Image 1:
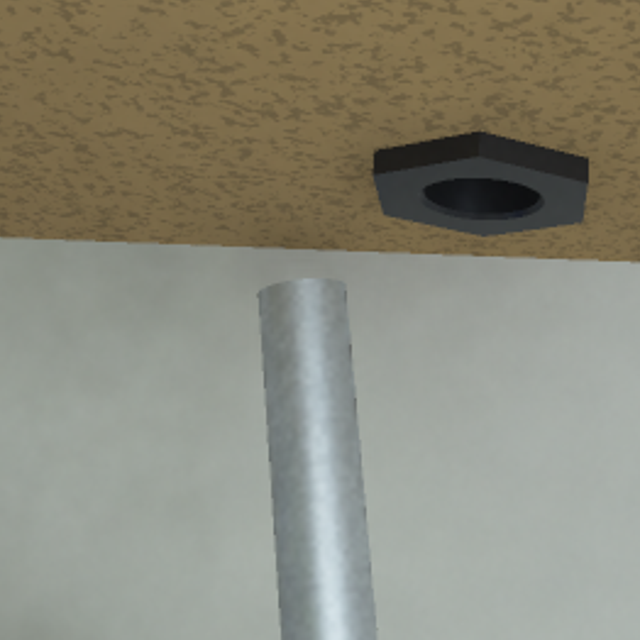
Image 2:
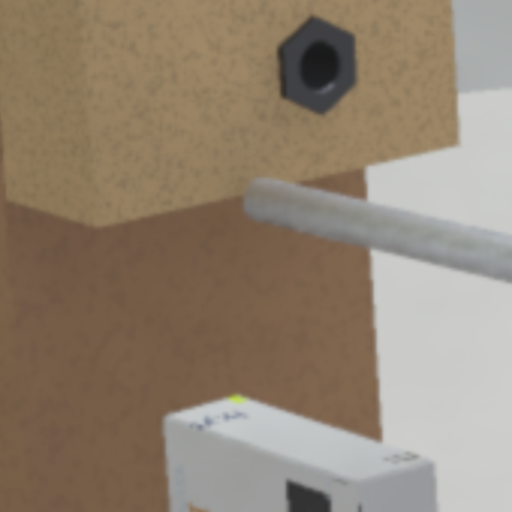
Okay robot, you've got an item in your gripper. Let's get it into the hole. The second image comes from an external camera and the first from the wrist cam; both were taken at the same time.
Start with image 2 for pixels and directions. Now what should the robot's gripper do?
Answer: Tilt the item's back end 10° to the near side, pivoting on its tip. Move the item 27 mm toward the top of the picture and 8 mm to the far side. Then guide it straight in.
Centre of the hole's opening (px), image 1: (481, 199)
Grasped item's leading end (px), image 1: (302, 289)
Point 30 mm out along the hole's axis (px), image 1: (461, 595)
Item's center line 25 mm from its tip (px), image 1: (323, 564)
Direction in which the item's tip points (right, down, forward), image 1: [-0.12, -0.93, 0.35]
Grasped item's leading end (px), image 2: (259, 198)
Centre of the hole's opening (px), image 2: (320, 66)
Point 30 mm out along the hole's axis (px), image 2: (417, 86)
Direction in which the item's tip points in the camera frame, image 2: [-0.66, -0.15, 0.73]
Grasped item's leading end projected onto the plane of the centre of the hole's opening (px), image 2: (253, 197)
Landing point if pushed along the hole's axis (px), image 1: (304, 270)
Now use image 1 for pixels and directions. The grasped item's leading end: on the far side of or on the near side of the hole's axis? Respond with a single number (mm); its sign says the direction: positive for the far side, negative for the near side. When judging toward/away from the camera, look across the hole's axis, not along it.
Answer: 24
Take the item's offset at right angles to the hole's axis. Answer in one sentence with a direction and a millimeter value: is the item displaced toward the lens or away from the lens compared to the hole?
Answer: It is displaced 24 mm away from the lens.
